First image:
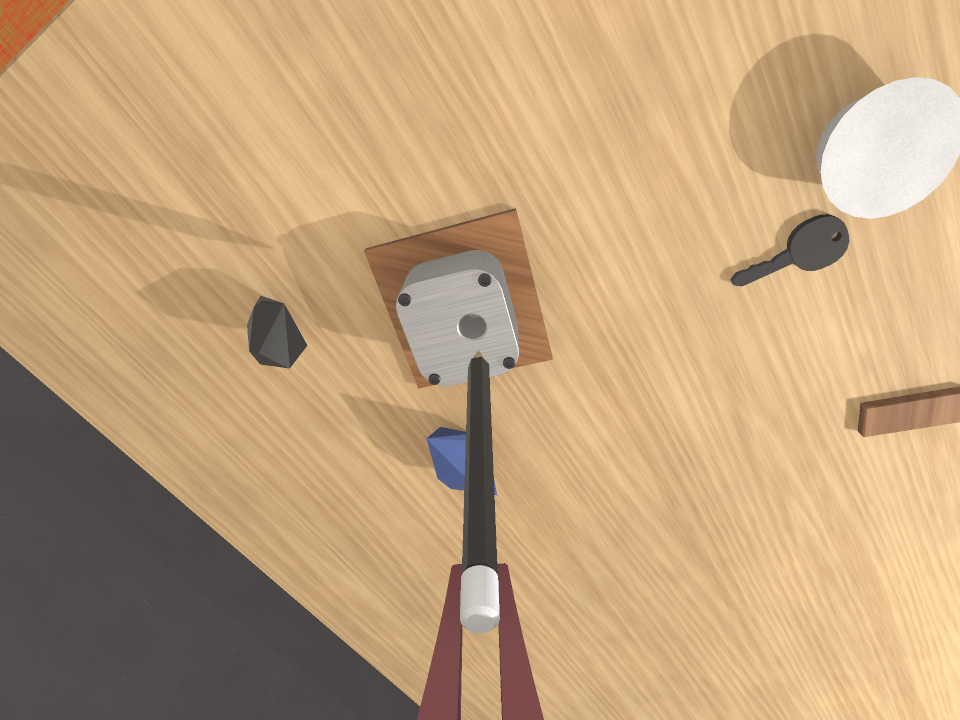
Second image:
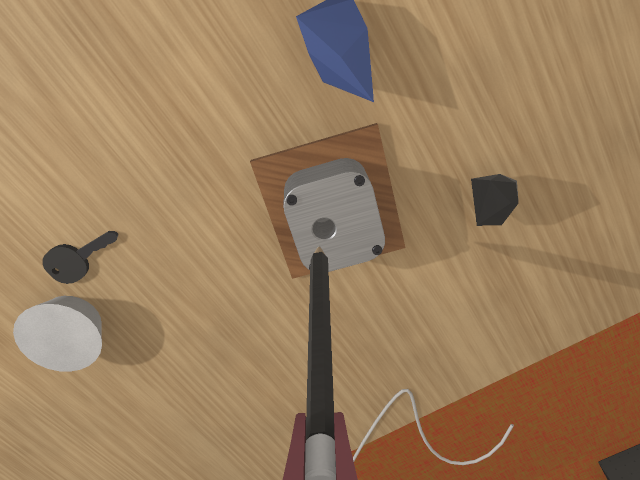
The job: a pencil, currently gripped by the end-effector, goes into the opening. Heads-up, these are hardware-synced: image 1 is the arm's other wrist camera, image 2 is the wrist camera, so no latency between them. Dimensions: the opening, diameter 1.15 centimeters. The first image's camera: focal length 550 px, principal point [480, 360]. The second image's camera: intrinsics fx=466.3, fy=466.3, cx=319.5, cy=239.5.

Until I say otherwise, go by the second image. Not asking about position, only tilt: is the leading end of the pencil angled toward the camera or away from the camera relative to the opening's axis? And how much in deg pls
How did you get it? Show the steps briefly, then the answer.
If it were straight, the pencil would be seen about 27° from end-on
It's seen about 29° from end-on
Its back end leans 29 - 27 = 2° away from the camera, so its leading end points toward the camera
=> Toward, 2 degrees

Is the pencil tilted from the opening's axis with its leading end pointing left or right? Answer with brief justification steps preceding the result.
Leading end at [319, 246]
50 mm back along its center line: [319, 312]
If it were straight, that would be at [326, 308]
The difference has a component of 7.5 px left
At about 2.74 px/mm, that's 7.5 / 2.74 = 2.7 mm
Its back end leans asin(2.7 / 50) = 3° that way, so its leading end points right
=> Right

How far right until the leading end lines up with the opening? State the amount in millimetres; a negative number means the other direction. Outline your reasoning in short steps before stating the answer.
Leading end at [319, 246], opening at [324, 229]
Gap along the axis ≈ 19.3 mm
Pushed straight in, it lands at [317, 228]
Its miss has a component of 7.0 px left
Scale that way ≈ 2.01 px/mm
Offset = 7.0 / 2.01 = 3.5 mm
=> 3.5

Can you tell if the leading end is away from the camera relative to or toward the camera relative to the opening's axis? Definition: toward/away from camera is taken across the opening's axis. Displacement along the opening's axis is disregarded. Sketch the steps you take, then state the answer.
The second image: leading end at [319, 246], opening at [324, 229]
The first image: leading end at [478, 351], opening at [472, 327]
Let g be the gap along the axis, d the offset away from the second image's camera, and s the offset to the right in the second image
s ≈ -3.5 mm
In the second image it looks 7.4 mm out along the axis: 0.42 g + 0.91 d + 0.02 s = 7.4
In the first image it looks 8.6 mm out along the axis: 0.45 g - 0.87 d + 0.22 s = 8.6
Solving: g = 19.4 mm, d = -0.7 mm
=> Toward
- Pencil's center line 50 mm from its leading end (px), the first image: [478, 425]
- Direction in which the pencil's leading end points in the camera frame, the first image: [0.00, -0.47, 0.88]
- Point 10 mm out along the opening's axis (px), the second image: [325, 238]
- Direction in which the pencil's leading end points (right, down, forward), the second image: [0.00, -0.47, 0.88]
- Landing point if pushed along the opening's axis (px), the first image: [480, 328]

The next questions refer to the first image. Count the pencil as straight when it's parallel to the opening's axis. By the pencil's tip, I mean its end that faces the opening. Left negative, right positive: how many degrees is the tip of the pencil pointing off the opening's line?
-3°
